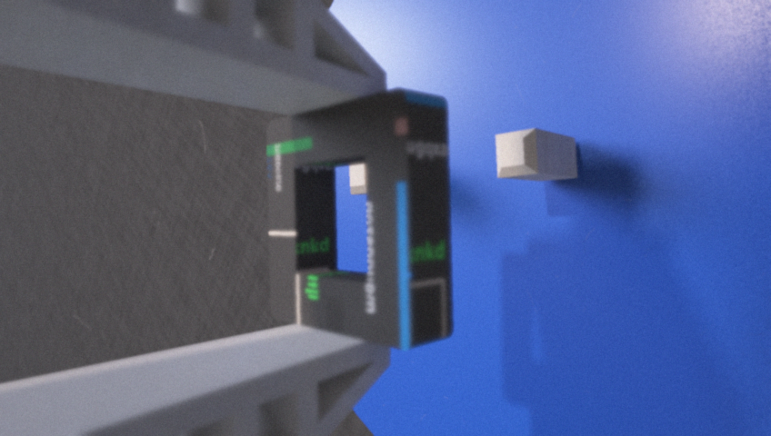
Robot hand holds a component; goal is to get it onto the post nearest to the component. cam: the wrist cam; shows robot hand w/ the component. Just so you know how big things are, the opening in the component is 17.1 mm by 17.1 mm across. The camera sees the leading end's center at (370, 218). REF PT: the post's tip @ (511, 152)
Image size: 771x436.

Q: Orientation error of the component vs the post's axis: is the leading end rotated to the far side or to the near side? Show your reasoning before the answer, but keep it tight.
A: If it were straight, the component would be seen about 44° from end-on
It's seen about 48° from end-on
Its tail end leans 48 - 44 = 4° to the far side, so its leading end points to the near side
Final answer: Near side

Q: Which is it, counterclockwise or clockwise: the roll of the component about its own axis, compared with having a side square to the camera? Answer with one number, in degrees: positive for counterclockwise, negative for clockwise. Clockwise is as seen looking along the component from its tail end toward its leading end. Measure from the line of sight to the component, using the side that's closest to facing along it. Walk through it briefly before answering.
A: Across its leading end, its midline runs from (368, 112) to (373, 323)
Square to the camera, that would run from (367, 113) to (374, 323)
So it's rolled about 1° clockwise
Final answer: -1

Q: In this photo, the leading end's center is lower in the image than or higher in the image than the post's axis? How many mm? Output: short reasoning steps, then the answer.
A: Leading end at (370, 218), post at (511, 152)
Gap along the axis ≈ 40.6 mm
Pushed straight on, it lands at (502, 215)
Its miss has a component of 62.6 px toward the bottom of the picture
Scale that way ≈ 4.71 px/mm
Offset = 62.6 / 4.71 = 13.3 mm
Final answer: Lower, 13.3 mm

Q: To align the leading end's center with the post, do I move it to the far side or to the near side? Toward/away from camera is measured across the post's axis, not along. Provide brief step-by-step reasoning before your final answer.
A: Leading end at (370, 218), post at (511, 152)
Gap along the axis ≈ 40.6 mm
Pushed straight on, it lands at (502, 215)
Its miss has a component of 4.0 px to the far side
Scale that way ≈ 4.19 px/mm
Offset = 4.0 / 4.19 = 1.0 mm
Final answer: Near side

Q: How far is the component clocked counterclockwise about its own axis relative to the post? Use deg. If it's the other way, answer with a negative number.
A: -2

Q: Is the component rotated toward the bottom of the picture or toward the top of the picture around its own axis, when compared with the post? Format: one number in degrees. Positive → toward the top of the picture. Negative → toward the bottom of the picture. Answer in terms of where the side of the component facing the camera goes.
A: -2

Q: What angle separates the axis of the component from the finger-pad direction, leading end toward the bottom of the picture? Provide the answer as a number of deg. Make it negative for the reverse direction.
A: -1

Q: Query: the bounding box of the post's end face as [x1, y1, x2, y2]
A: [499, 138, 524, 167]

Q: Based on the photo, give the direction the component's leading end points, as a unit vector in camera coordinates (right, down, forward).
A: [0.72, -0.02, 0.70]

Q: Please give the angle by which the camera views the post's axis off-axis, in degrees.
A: 29 degrees

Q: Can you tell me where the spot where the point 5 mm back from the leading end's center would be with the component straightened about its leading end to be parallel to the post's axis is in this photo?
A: (347, 218)
